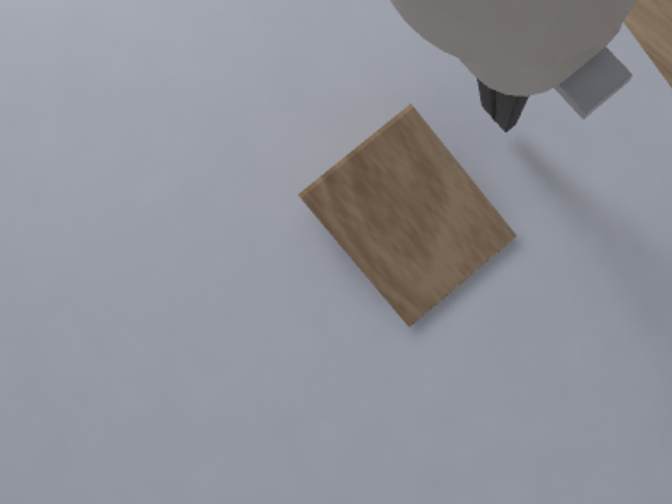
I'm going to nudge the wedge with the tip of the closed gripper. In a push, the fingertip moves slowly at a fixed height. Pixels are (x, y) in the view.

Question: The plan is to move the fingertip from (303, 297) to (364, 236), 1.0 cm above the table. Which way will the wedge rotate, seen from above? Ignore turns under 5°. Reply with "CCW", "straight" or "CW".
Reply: straight
